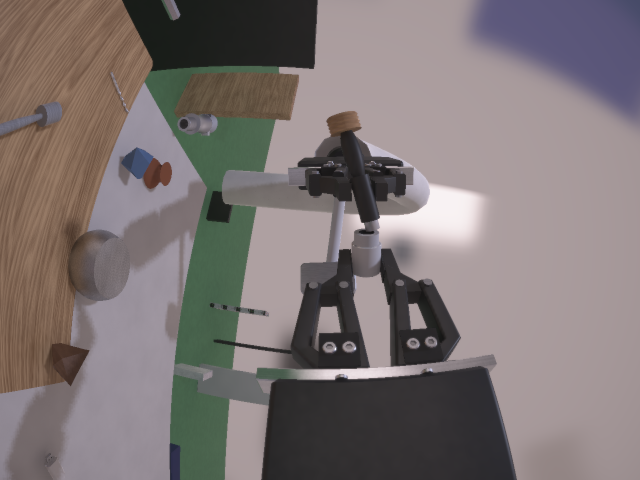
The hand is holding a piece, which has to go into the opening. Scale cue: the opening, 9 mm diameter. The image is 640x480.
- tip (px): (373, 229)
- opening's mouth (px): (366, 232)
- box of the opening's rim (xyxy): [358, 229, 374, 234]
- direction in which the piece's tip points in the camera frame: [0.27, 0.95, 0.17]
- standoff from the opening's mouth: 1.3 mm
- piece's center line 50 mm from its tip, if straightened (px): (374, 138)
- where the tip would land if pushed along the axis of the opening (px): (372, 231)
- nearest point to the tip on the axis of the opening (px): (366, 229)
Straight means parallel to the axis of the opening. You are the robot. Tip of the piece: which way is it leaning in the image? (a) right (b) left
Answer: a
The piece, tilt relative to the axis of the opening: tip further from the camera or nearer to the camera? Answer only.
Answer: nearer
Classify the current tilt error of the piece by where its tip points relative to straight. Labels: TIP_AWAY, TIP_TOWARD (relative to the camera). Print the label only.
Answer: TIP_TOWARD
